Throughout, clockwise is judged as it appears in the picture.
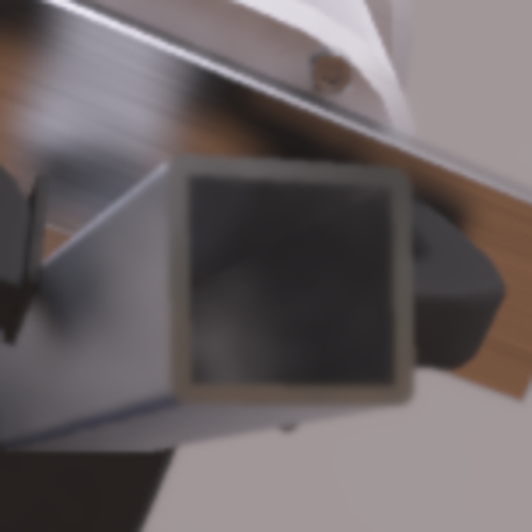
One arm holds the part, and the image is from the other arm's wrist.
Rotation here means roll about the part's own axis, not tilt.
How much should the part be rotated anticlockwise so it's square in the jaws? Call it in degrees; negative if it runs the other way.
-19

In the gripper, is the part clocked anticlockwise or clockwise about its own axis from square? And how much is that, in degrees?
Anticlockwise, 19°
